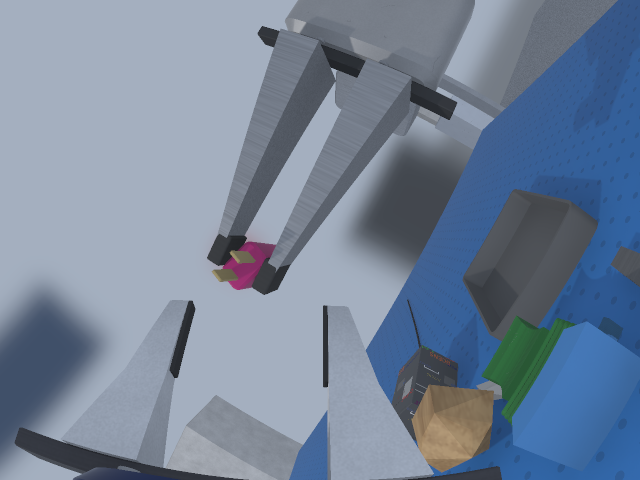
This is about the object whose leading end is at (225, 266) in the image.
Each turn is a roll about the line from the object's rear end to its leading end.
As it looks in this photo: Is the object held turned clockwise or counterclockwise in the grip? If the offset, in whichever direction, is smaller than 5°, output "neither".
Clockwise
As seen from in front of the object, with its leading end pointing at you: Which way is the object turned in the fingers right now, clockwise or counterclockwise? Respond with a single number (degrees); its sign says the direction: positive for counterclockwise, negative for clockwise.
-18
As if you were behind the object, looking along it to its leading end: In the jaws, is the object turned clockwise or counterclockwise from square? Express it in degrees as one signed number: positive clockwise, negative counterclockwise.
-18
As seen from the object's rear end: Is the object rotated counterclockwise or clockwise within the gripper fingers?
Counterclockwise
